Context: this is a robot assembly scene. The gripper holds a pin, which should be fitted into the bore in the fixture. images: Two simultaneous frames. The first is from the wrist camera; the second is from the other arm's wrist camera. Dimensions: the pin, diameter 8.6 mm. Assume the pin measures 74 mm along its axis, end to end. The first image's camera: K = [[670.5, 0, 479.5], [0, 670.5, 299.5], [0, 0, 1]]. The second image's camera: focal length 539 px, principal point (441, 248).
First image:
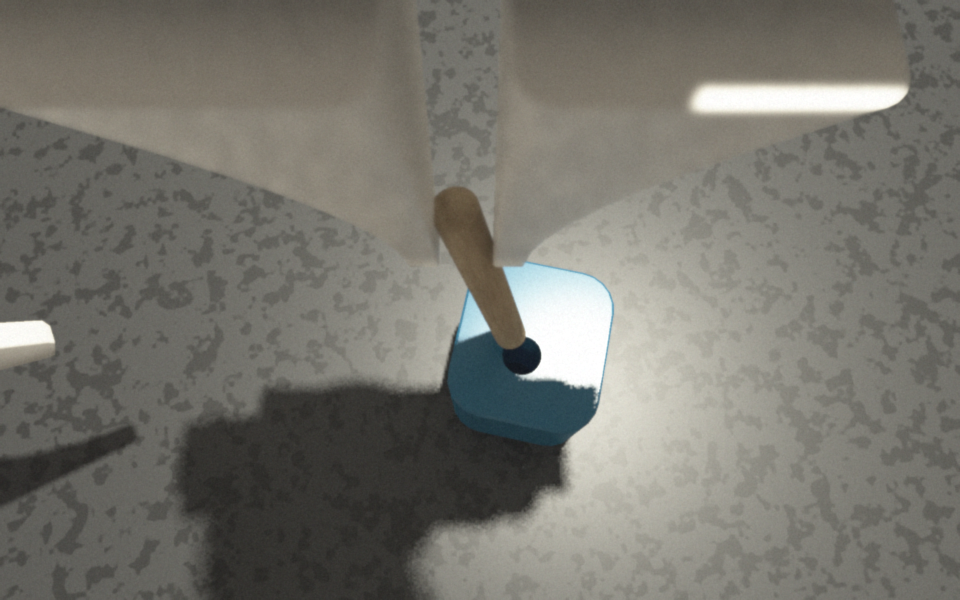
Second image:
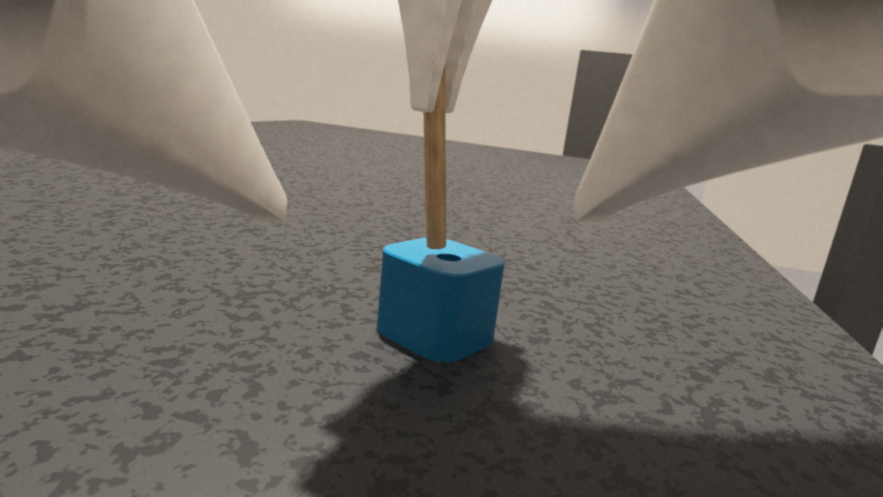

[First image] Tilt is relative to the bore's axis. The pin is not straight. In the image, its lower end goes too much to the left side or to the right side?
right

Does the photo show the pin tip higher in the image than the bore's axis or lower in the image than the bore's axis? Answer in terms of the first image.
Higher

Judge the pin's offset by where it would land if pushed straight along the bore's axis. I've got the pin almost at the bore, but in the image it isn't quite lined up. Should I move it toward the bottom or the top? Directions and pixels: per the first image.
bottom

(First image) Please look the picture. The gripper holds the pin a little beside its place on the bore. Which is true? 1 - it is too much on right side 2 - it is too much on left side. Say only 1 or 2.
2

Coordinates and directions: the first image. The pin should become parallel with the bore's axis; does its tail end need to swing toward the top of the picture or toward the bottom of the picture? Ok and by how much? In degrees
2° down

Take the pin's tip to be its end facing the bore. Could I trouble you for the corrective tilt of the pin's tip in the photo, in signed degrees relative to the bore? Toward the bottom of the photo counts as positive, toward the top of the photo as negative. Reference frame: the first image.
-2°
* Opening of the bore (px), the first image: (522, 355)
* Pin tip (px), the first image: (510, 333)
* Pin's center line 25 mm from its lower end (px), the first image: (496, 303)
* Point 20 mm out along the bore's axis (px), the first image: (527, 337)
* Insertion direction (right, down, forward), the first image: [0.00, 0.29, 0.96]
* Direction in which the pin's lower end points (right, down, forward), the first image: [0.17, 0.33, 0.93]
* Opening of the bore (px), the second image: (448, 257)
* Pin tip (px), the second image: (436, 245)
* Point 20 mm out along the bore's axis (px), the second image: (454, 212)
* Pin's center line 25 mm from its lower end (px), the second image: (435, 189)
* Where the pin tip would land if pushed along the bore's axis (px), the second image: (435, 256)
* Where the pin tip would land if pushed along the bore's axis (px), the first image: (509, 338)

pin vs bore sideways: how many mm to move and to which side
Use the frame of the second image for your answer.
5.9 mm, right

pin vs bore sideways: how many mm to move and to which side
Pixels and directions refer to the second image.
5.9 mm, right
